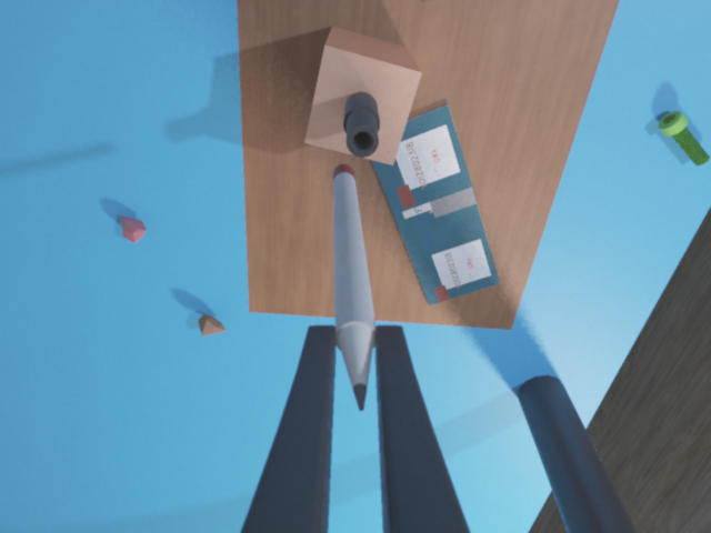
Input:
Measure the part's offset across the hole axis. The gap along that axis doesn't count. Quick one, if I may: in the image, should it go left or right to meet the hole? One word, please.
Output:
right
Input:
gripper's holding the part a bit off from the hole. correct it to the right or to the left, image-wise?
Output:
to the right
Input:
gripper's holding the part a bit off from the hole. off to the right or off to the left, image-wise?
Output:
to the left
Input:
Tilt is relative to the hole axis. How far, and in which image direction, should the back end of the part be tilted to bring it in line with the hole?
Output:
2° to the left
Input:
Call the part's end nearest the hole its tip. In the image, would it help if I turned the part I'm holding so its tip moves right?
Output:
Yes
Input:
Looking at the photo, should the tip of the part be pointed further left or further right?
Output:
It should be pointed further right.
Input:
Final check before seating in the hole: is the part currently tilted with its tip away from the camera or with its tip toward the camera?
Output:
It is tilted with its tip 5° away from the camera.
